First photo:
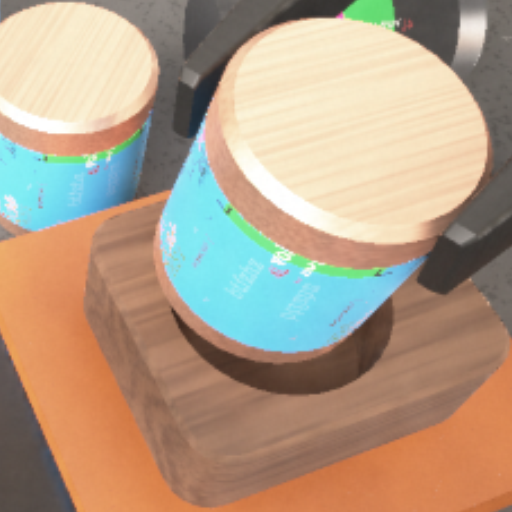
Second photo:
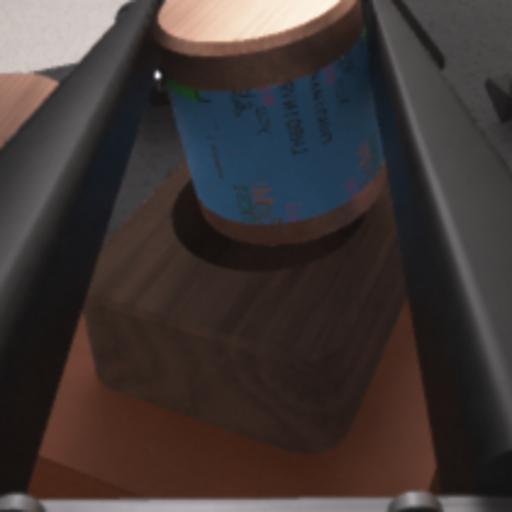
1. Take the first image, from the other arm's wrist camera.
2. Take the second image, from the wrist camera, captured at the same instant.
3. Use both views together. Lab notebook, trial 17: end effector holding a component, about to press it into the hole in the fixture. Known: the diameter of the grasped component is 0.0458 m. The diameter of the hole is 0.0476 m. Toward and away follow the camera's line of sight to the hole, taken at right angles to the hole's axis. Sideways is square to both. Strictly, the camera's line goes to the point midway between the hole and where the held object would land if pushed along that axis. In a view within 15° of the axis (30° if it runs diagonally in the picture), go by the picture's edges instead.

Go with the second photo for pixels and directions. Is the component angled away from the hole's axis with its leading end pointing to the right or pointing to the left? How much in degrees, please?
right, 7 deg
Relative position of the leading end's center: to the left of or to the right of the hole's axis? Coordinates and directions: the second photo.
right
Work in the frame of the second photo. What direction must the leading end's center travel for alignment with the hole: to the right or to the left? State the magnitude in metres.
left, 0.0064 m
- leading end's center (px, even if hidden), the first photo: (257, 266)
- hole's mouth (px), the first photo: (279, 293)
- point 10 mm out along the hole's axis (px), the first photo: (291, 267)
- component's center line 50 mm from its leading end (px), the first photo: (358, 118)
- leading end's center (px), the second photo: (294, 186)
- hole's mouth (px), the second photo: (269, 203)
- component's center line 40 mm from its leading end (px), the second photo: (262, 40)
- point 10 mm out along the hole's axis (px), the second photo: (266, 169)
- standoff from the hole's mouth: 0.0042 m
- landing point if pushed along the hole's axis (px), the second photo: (295, 200)
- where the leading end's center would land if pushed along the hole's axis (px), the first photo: (253, 277)
